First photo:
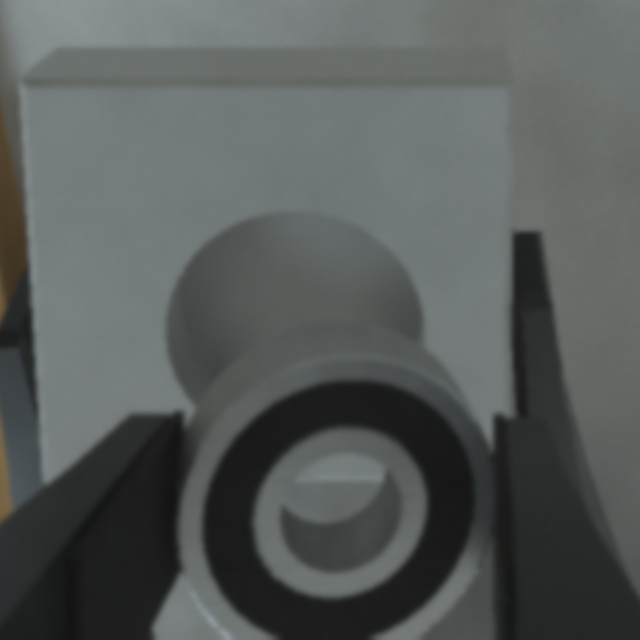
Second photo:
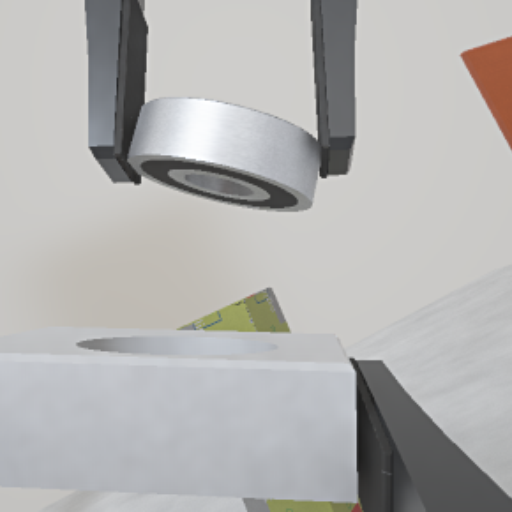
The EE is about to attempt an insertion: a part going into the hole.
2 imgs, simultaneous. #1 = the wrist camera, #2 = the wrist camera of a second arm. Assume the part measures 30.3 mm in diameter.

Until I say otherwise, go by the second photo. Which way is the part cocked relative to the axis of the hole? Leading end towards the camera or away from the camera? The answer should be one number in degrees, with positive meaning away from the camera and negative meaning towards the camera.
-5
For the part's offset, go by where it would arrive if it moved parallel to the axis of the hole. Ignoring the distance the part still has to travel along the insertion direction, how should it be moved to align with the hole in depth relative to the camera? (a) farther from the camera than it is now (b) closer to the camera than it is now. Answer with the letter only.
a
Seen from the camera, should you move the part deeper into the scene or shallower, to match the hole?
Deeper
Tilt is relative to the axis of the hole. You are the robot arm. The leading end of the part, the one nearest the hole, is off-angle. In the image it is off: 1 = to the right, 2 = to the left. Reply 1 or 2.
2
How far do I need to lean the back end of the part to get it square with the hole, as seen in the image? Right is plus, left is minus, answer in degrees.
-12°
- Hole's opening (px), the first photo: (295, 333)
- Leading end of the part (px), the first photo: (330, 467)
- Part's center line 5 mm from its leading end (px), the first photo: (336, 491)
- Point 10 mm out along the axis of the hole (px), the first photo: (286, 375)
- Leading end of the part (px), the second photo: (218, 185)
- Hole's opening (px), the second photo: (178, 344)
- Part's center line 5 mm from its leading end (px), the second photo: (225, 155)
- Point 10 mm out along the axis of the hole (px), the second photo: (180, 278)
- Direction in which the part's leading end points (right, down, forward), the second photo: [-0.22, 0.92, -0.32]
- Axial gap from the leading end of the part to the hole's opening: 0.025 m
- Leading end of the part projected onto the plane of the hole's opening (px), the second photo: (214, 346)
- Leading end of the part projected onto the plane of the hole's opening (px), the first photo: (344, 349)
